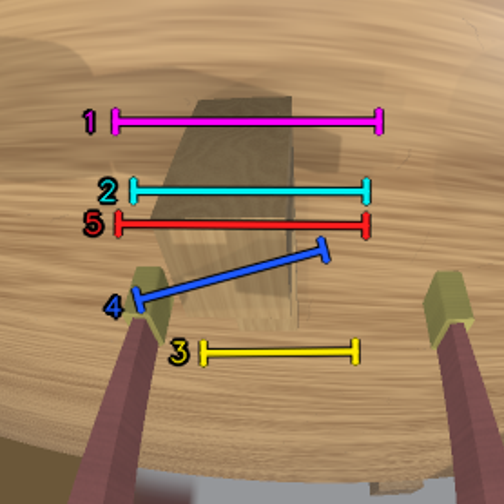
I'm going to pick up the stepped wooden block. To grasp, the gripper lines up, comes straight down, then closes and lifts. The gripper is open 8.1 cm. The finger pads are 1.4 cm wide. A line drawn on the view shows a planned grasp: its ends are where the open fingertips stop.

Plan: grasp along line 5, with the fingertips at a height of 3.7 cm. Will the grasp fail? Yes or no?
No
